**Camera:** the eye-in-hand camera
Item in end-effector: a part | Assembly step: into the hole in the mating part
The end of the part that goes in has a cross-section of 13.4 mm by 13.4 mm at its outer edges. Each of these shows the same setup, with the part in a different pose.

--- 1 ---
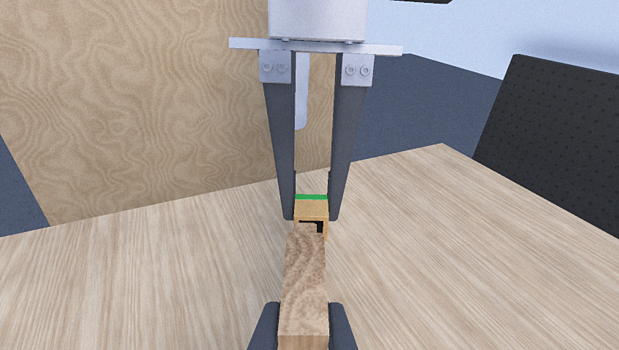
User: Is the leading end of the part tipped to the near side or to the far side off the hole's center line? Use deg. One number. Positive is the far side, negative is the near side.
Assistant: 0

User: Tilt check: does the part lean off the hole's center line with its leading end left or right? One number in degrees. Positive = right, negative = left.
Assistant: 0

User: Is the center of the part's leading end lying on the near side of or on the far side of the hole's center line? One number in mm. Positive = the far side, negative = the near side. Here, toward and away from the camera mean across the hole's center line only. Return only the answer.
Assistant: -1

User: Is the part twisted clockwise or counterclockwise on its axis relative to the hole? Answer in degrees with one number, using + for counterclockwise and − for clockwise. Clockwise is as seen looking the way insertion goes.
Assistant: 0

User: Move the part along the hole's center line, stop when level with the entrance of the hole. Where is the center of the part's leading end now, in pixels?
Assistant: [305, 228]

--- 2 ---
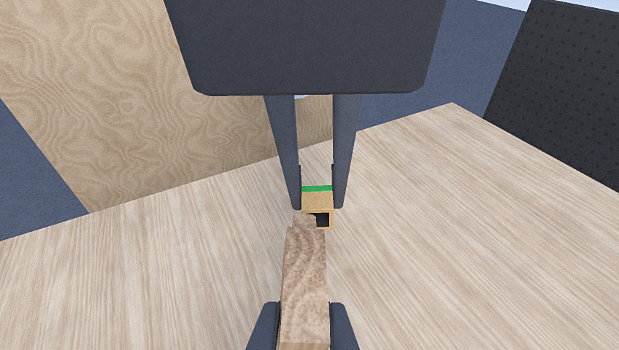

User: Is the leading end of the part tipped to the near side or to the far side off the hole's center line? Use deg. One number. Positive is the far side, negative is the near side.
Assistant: 0

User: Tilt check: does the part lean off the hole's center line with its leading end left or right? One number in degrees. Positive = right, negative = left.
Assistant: 0

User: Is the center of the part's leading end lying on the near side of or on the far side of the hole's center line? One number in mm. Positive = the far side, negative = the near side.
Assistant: -17

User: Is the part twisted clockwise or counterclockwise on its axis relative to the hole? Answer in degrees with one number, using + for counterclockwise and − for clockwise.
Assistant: -11

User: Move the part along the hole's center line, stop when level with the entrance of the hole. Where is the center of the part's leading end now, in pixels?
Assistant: [303, 203]

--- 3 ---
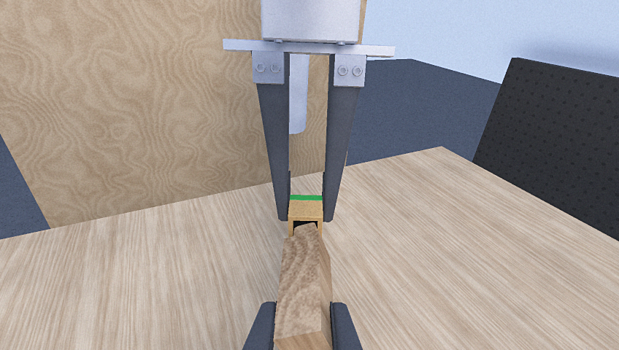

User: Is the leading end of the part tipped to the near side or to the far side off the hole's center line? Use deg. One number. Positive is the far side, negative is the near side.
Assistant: 0

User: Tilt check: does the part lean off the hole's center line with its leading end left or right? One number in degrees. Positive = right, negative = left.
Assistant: 0

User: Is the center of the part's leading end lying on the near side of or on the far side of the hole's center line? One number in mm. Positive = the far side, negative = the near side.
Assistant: 0

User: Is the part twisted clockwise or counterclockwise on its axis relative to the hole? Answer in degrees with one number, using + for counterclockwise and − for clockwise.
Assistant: 20

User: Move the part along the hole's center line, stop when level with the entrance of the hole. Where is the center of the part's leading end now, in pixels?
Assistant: [308, 229]

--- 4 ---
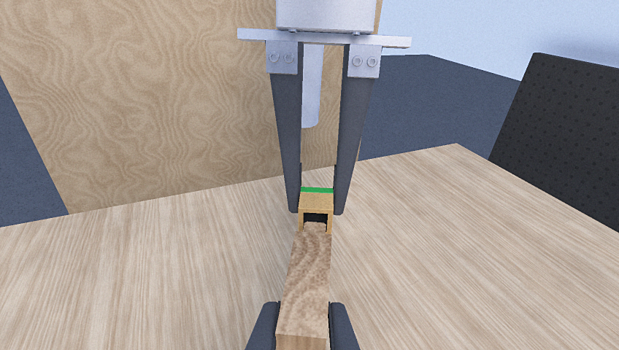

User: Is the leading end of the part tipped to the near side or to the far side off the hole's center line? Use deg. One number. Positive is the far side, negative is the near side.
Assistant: -1

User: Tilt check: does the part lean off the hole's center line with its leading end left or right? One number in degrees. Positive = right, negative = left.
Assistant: 3

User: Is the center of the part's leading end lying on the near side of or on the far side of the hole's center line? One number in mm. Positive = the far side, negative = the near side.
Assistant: 3

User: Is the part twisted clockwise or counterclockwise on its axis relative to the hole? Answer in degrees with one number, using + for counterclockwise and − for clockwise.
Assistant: 0

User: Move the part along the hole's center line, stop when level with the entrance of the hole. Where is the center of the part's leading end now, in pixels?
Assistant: [315, 225]

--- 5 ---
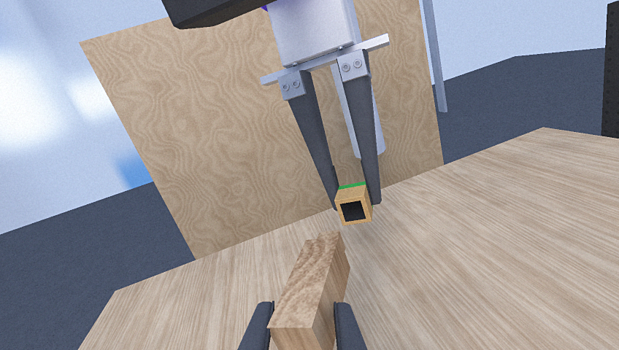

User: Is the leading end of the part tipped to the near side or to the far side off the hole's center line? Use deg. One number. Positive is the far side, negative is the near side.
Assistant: -2

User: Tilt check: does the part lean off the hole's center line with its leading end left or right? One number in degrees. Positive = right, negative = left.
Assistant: 1

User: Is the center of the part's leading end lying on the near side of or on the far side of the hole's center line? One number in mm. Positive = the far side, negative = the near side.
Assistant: 4

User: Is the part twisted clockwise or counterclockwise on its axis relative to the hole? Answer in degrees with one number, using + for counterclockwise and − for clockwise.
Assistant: 0

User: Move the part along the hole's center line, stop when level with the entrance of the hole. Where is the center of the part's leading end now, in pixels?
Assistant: [340, 213]

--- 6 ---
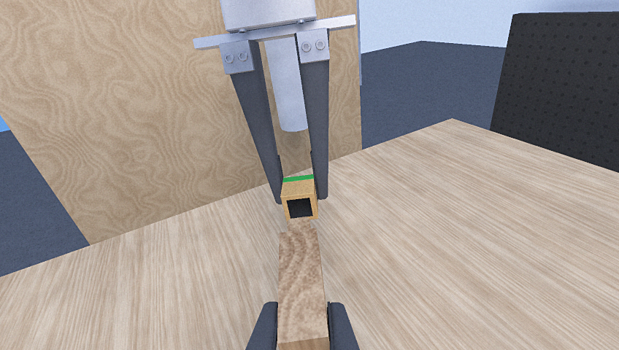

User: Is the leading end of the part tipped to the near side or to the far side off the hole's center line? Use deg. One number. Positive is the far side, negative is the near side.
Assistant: -6

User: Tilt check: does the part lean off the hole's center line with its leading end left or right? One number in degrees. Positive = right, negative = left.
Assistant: -5

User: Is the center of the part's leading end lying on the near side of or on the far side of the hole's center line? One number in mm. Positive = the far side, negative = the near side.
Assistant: 2

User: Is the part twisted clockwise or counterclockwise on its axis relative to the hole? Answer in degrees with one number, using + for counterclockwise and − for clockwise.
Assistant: -2

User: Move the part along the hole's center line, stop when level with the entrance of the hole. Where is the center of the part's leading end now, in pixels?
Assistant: [300, 210]

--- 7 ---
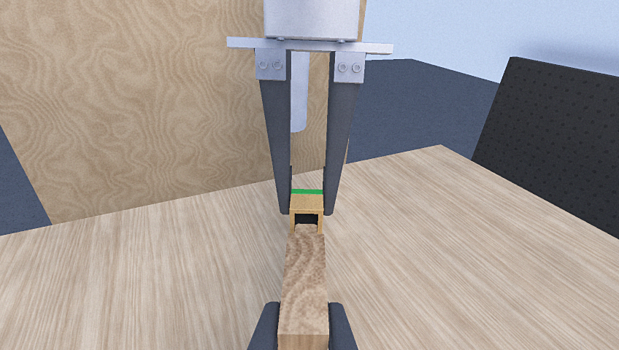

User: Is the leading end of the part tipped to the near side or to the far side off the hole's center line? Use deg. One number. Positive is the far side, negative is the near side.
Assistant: 0

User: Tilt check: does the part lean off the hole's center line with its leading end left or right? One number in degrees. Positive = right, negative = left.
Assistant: 0

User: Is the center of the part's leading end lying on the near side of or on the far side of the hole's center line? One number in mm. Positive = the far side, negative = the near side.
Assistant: 0

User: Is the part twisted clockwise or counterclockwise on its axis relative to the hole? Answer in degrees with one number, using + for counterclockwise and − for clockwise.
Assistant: 0

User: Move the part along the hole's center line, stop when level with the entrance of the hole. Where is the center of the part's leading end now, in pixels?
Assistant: [306, 222]

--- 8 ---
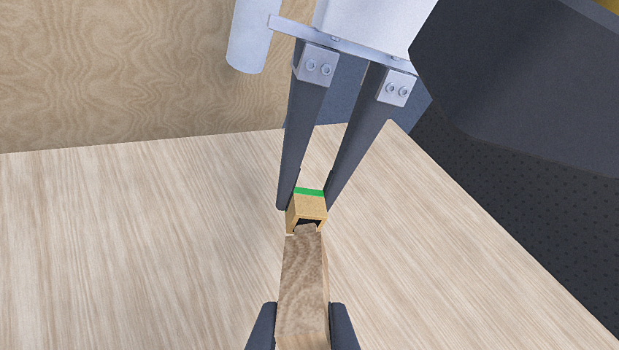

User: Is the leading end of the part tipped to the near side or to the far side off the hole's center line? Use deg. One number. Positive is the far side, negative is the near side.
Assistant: 15

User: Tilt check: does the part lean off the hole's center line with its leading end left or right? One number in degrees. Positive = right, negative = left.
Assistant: 6

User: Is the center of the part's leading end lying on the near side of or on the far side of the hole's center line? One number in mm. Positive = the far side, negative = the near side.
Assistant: -2

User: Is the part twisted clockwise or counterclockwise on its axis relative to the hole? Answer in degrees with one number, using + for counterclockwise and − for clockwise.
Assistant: 29

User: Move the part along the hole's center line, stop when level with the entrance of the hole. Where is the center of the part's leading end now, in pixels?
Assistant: [306, 224]
